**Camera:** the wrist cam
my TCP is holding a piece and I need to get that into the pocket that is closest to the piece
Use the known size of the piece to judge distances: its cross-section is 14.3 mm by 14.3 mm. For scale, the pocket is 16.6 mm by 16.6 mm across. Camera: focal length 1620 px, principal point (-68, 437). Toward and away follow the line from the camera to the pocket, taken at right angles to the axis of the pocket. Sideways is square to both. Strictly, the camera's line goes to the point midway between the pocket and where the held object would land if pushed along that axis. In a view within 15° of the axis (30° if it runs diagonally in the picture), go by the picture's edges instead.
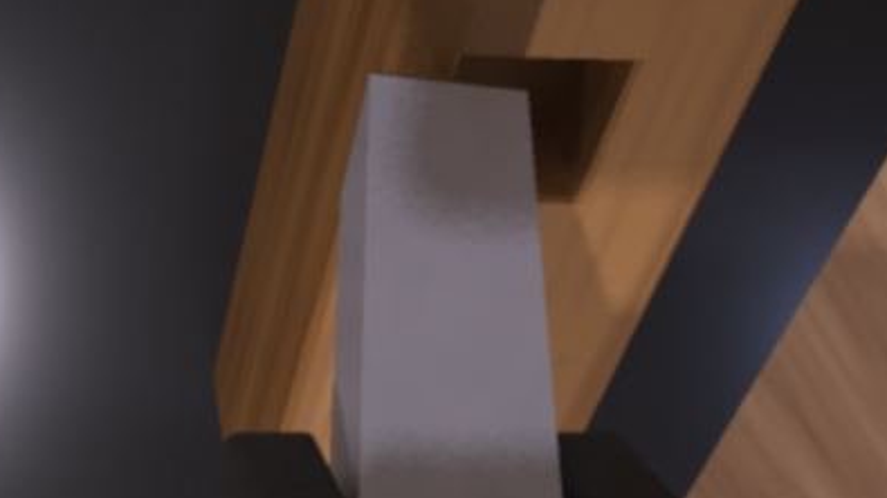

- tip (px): (430, 142)
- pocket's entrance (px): (522, 132)
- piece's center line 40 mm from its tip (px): (435, 445)
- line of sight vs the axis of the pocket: 42.0°
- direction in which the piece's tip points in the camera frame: [0.19, -0.72, 0.66]
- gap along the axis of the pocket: 3 mm
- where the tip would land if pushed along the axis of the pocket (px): (424, 125)
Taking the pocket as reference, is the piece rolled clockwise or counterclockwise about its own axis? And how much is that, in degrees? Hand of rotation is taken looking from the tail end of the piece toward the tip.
counterclockwise, 1.6°
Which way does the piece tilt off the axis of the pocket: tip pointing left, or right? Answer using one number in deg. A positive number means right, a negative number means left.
9.4
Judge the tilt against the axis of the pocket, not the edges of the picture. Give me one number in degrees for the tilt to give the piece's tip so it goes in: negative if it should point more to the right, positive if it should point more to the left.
+9.4°
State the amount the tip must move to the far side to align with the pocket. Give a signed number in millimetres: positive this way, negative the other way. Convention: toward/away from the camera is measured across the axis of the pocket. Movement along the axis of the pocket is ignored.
5
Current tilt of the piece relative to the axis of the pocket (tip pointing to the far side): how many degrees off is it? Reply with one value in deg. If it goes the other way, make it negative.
6.2
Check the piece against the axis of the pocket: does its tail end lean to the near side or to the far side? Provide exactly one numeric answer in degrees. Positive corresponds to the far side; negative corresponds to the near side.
-6.2
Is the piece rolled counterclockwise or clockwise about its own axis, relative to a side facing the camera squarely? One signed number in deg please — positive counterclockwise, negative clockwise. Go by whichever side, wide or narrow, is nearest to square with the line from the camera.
-13.3
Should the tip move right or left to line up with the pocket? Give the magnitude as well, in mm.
right, 8 mm
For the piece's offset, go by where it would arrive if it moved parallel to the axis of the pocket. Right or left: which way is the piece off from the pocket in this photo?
It's off to the left.
